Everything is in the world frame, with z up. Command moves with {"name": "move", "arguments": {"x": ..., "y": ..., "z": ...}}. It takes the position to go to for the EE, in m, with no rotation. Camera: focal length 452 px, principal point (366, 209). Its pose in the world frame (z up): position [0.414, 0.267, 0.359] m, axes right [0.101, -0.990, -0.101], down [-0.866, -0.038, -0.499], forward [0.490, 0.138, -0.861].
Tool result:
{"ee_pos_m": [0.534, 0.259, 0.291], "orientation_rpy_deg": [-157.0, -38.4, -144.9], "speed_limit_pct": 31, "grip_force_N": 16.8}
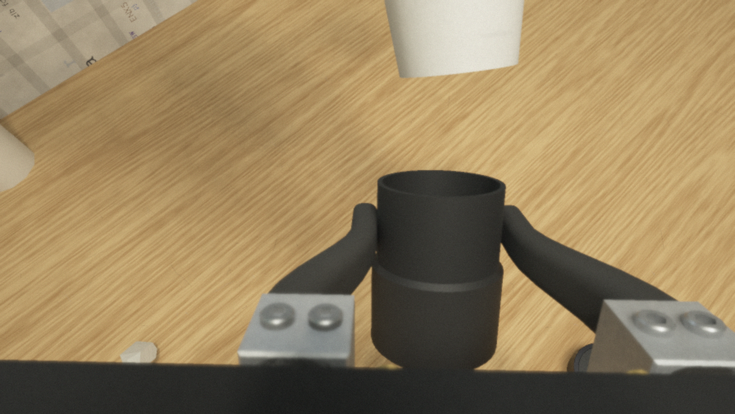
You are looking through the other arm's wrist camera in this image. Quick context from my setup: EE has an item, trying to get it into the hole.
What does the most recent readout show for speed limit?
31%
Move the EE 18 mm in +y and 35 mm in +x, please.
{"name": "move", "arguments": {"x": 0.569, "y": 0.277, "z": 0.291}}
